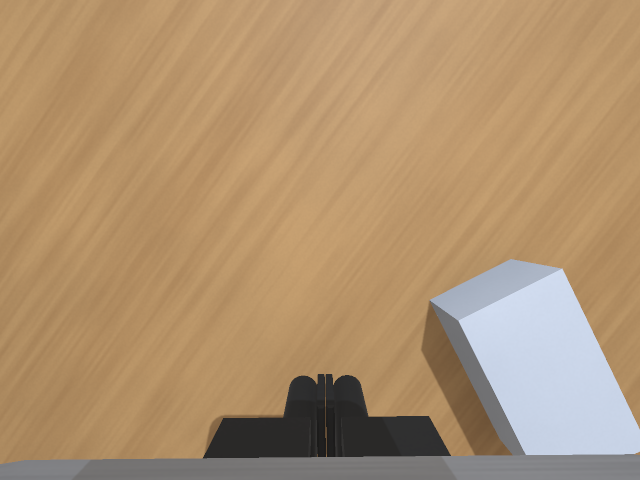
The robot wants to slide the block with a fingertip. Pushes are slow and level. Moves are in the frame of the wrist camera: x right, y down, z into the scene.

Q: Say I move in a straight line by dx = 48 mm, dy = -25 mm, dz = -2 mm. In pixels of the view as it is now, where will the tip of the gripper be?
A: [487, 317]

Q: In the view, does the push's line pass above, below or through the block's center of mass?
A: Above it

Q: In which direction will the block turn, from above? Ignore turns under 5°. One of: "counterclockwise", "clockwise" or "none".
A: clockwise
